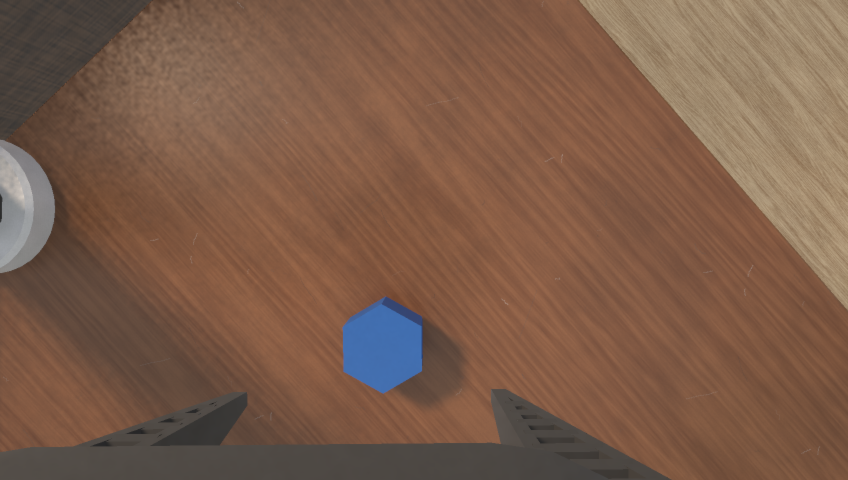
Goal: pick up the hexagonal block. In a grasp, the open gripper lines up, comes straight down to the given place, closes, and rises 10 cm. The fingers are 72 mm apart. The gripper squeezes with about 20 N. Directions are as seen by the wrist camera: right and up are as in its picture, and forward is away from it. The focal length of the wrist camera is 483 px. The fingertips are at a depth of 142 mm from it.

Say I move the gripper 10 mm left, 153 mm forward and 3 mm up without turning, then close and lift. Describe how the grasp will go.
A finger catches its edge, and pushes it aside.

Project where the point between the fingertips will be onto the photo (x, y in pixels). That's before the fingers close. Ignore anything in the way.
(380, 310)

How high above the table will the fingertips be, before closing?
24 mm
